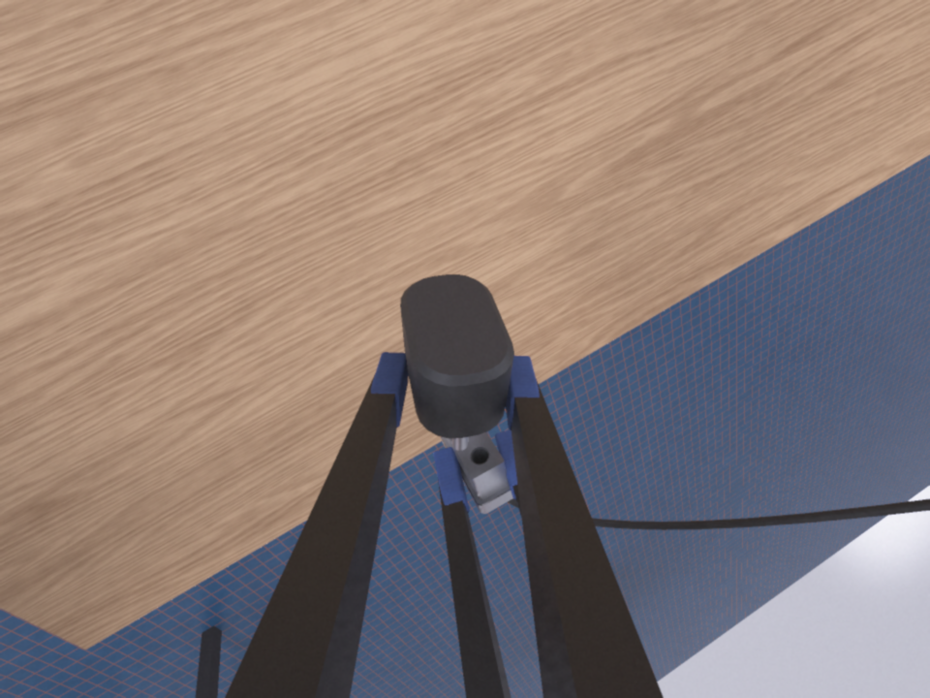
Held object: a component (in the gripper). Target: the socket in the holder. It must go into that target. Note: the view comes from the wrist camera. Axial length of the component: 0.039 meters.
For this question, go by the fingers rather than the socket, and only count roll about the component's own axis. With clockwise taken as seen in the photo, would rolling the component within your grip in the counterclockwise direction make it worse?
Yes
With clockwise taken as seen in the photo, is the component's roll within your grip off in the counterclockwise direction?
Yes
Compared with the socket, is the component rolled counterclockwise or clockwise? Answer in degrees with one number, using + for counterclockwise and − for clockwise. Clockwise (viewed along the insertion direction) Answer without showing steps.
-13
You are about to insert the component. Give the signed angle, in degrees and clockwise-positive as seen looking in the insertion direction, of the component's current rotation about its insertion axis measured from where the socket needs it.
+13°
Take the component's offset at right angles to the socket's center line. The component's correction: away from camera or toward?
Away from the camera.
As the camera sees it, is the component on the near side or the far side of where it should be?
the near side
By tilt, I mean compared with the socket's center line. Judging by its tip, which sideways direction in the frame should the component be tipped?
Right
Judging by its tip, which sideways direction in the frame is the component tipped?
Left
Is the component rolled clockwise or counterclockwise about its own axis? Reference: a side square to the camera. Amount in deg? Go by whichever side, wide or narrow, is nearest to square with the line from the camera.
Counterclockwise, 13 deg
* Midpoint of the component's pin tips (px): (452, 416)
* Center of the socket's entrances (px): (465, 431)
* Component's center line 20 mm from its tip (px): (453, 371)
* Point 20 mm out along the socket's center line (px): (453, 395)
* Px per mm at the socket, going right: 3.2
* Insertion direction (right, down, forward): [0.18, 0.63, 0.75]
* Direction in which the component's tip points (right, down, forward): [-0.02, 0.68, 0.74]
